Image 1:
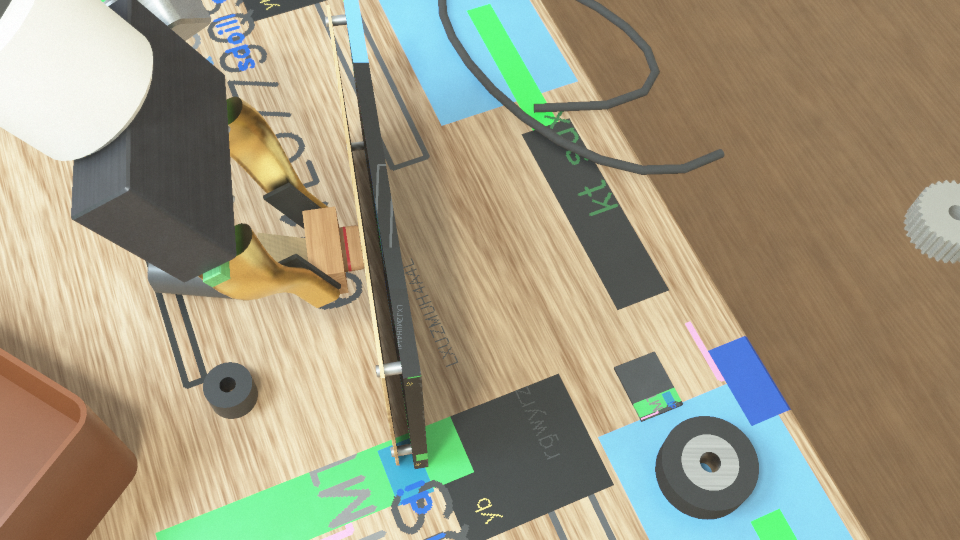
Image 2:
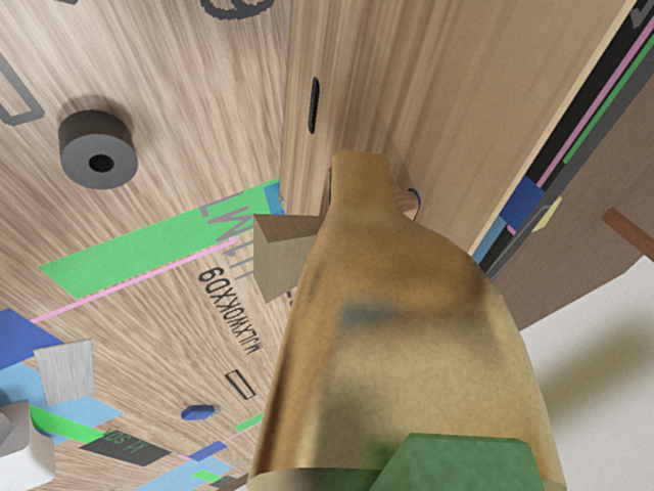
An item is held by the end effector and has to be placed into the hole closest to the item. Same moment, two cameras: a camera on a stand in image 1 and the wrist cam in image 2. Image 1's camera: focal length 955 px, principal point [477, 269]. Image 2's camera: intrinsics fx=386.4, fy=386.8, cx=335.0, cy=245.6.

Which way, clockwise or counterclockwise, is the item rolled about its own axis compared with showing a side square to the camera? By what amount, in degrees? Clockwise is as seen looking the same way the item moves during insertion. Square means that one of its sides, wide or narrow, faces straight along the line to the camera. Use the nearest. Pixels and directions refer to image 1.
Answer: Counterclockwise, 30°
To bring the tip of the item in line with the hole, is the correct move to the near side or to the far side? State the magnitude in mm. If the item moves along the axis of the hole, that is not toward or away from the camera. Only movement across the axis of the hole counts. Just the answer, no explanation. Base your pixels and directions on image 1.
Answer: 0 mm
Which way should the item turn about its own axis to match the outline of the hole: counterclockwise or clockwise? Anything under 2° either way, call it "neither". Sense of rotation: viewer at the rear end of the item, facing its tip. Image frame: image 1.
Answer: neither
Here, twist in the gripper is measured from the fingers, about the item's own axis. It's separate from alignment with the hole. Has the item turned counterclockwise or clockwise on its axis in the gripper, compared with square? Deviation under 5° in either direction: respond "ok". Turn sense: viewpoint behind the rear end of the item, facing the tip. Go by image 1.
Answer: ok
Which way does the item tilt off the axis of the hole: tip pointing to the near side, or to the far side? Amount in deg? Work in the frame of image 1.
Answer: 0°
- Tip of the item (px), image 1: [361, 246]
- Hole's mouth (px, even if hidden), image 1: [362, 247]
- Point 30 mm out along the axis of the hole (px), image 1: [294, 257]
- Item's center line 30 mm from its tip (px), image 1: [293, 256]
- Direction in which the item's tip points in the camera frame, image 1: [0.98, -0.15, 0.11]
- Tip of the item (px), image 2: [404, 221]
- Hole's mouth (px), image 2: [404, 220]
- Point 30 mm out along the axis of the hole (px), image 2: [311, 245]
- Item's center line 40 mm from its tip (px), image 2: [275, 257]
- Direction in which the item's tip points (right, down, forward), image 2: [0.88, -0.25, 0.40]
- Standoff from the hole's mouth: 0 mm
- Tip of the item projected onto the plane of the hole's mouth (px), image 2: [405, 221]
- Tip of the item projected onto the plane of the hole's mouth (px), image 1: [362, 246]
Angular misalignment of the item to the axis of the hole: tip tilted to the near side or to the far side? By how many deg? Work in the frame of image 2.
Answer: 0°
